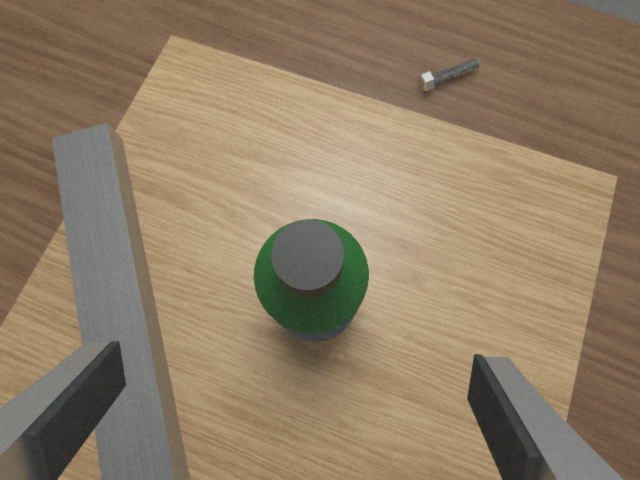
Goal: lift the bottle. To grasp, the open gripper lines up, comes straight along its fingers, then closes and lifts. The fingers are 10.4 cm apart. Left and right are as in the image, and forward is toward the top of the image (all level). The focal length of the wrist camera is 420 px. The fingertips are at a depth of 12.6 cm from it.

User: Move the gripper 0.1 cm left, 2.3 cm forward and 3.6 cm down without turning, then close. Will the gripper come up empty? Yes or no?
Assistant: Yes
